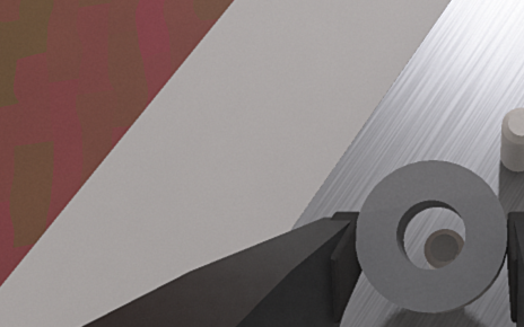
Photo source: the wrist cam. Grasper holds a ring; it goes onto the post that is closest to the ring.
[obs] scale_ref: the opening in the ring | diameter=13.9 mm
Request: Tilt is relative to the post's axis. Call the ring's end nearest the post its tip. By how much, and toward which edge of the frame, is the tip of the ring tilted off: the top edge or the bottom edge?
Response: 6° toward the top edge
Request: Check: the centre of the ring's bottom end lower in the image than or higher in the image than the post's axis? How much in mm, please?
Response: 0.9 mm higher
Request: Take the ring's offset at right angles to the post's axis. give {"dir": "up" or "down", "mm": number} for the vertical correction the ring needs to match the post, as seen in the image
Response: {"dir": "down", "mm": 0.9}
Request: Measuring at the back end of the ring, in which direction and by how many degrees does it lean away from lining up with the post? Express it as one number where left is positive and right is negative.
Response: +3°
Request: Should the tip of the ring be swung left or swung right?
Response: It should be swung left.
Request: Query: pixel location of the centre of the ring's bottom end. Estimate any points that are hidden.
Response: (436, 239)
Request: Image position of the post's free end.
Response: (444, 247)
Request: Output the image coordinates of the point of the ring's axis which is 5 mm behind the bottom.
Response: (433, 236)
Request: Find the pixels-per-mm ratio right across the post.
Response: 4.6
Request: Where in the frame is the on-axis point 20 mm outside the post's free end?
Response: (438, 225)
